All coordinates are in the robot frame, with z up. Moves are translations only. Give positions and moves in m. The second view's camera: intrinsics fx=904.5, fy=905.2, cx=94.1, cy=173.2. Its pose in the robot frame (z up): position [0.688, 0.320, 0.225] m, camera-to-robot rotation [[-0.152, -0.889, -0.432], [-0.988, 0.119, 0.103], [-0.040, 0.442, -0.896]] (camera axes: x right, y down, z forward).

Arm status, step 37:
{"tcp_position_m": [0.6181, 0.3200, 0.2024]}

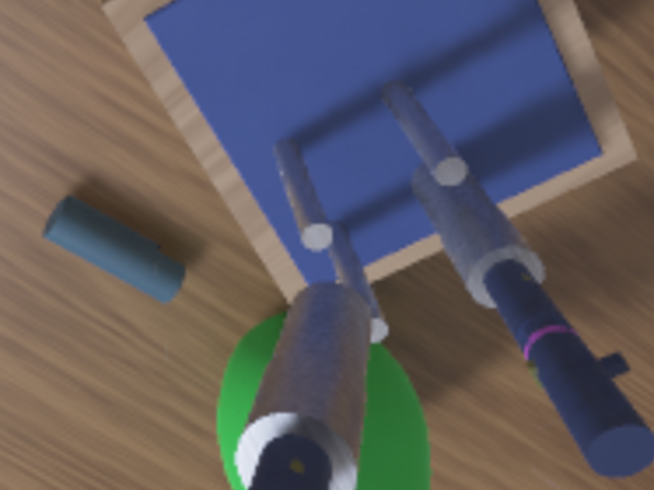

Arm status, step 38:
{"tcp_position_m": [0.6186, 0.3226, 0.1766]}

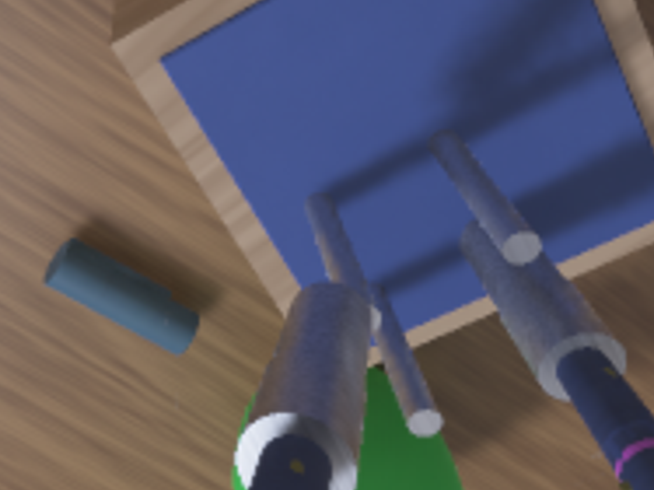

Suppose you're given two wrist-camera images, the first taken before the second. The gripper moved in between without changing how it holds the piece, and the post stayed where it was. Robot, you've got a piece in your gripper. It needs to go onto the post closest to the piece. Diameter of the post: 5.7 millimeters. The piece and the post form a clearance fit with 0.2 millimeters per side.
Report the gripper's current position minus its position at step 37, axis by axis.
[0.0005, 0.0026, -0.0258]
